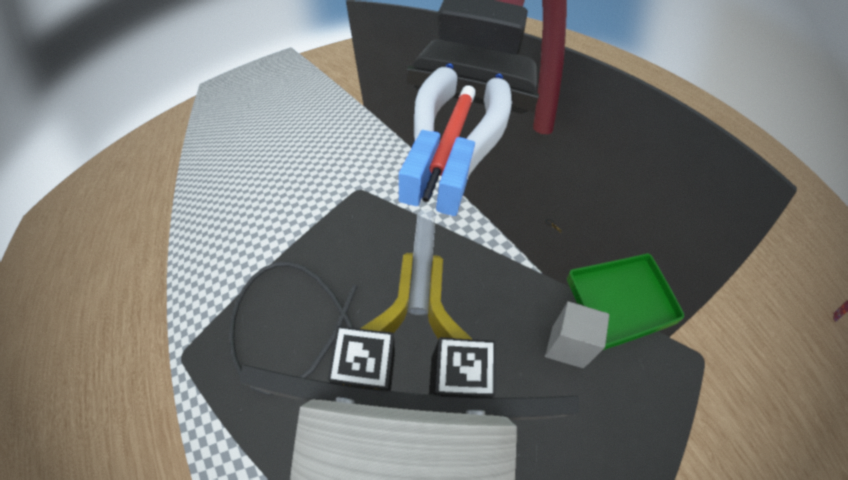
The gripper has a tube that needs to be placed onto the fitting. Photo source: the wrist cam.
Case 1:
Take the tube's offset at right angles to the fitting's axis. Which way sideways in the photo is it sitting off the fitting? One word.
right

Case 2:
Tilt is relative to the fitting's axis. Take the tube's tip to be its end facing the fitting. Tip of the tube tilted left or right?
Left

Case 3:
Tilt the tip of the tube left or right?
Right

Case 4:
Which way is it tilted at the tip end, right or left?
left

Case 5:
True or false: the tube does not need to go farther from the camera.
False

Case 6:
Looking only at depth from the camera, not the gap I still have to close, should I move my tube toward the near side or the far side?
Toward the far side.

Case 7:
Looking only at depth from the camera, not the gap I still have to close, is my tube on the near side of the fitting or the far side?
It's on the near side.
